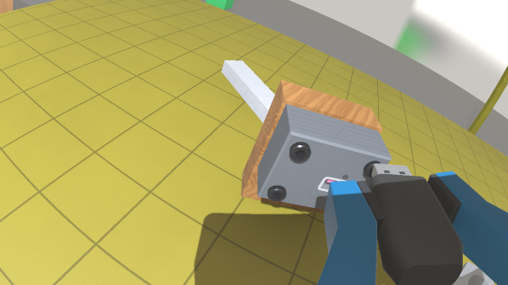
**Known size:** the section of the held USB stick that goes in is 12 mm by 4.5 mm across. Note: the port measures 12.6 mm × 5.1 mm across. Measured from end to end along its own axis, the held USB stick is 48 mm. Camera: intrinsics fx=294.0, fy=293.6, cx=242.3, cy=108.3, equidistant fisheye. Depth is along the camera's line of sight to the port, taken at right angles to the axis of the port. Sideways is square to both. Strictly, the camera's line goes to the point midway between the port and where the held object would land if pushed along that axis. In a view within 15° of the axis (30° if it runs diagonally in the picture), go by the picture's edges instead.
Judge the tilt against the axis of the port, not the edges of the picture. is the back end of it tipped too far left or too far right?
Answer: left
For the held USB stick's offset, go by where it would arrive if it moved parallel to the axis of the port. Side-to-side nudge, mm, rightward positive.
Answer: -18.7 mm
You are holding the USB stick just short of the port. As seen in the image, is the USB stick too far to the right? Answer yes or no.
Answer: Yes
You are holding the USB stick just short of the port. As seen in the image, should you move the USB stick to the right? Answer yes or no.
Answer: No
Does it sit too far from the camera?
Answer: No.
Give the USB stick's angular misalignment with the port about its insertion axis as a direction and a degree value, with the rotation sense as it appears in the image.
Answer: anticlockwise 17 deg
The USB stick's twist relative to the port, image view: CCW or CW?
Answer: CCW
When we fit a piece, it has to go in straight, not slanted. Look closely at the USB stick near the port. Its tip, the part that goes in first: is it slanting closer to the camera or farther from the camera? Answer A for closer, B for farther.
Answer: B
